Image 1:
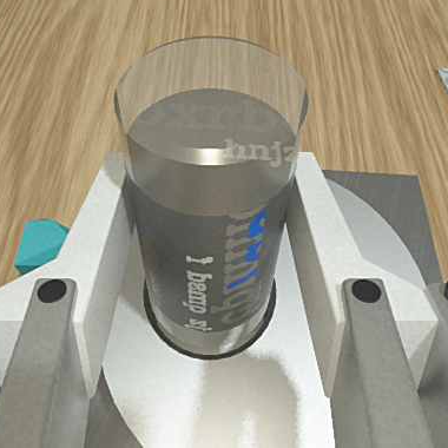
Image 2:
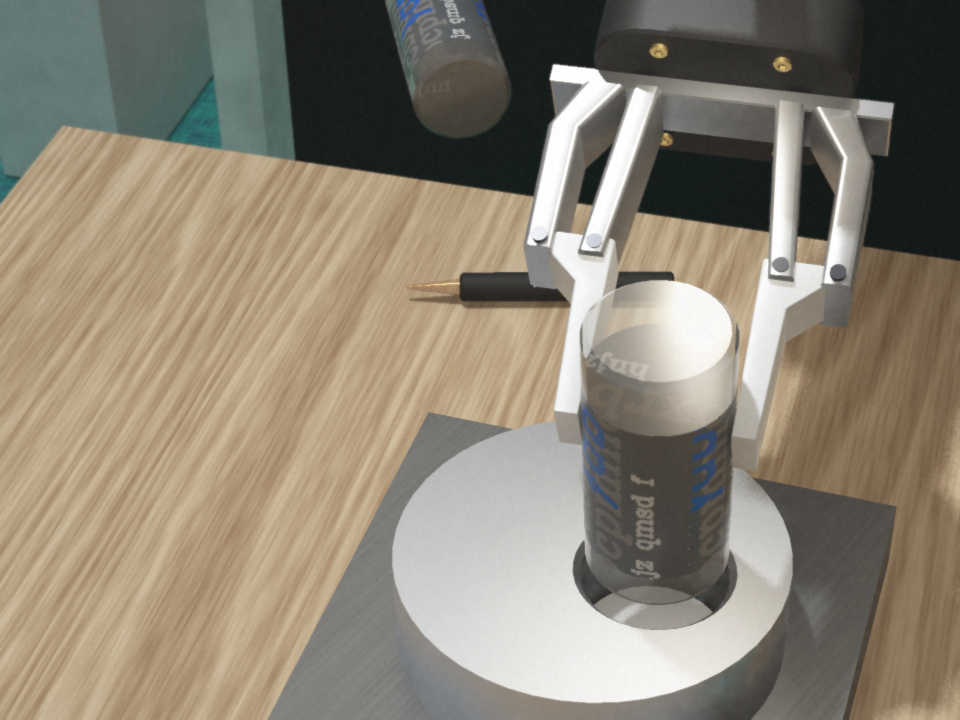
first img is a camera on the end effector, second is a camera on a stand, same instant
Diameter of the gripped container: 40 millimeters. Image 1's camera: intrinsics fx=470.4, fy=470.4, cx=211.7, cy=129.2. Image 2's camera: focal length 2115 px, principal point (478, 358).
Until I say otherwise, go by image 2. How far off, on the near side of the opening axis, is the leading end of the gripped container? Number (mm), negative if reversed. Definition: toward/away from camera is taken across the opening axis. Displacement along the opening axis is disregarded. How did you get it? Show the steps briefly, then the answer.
Image 2: bottom at (656, 552), opening at (654, 569)
Image 1: bottom at (209, 287), opening at (209, 288)
Let g be the gap along the axis, d the offset away from image 2's camera, and s the offset to the right in image 2
s ≈ 0.3 mm
In image 2 it looks 4.8 mm out along the axis: 0.71 g + 0.71 d = 4.8
In image 1 it looks 0.0 mm out along the axis: 0.35 g - 0.93 d - 0.12 s = 0.0
Solving: g = 4.9 mm, d = 1.8 mm
Answer: -1.8

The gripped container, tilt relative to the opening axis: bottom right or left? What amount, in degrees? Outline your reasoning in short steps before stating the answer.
Bottom at (656, 552)
50 mm back along its center line: (658, 431)
If it were straight, that would be at (663, 416)
The difference has a component of 4.5 px left
At about 3.83 px/mm, that's 4.5 / 3.83 = 1.2 mm
Its top leans asin(1.2 / 50) = 1° that way, so its bottom points right
Answer: Right, 1 deg

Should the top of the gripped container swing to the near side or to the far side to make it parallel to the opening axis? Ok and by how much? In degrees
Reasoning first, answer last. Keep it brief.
If it were straight, the gripped container would be seen about 45° from end-on
It's seen about 39° from end-on
Its top leans 45 - 39 = 6° to the near side, so its bottom points to the far side
Answer: Far side, 6 deg

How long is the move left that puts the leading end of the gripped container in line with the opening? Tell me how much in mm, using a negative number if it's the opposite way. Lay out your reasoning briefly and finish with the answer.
Bottom at (656, 552), opening at (654, 569)
Gap along the axis ≈ 5.0 mm
Pushed straight in, it lands at (656, 565)
Its miss has a component of 1.2 px right
Scale that way ≈ 3.59 px/mm
Offset = 1.2 / 3.59 = 0.3 mm
Answer: 0.3
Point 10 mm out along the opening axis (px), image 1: (209, 276)
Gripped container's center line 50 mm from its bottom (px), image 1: (210, 196)
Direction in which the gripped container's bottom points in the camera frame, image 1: [-0.01, 0.71, 0.70]
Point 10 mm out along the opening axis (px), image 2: (656, 544)
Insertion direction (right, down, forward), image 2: [0.02, 0.77, 0.64]
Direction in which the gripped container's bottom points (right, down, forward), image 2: [0.05, 0.70, 0.71]
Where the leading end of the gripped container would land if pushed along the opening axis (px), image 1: (209, 293)
